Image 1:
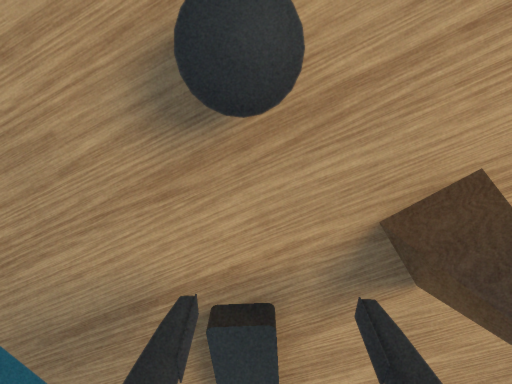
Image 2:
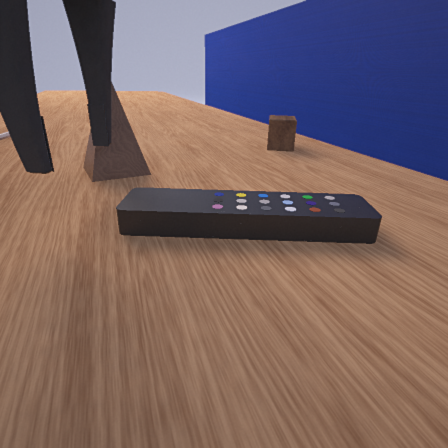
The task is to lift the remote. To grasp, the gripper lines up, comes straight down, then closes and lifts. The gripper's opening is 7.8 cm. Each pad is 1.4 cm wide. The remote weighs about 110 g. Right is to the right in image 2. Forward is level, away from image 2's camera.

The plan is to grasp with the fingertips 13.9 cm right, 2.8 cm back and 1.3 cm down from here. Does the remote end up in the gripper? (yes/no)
no
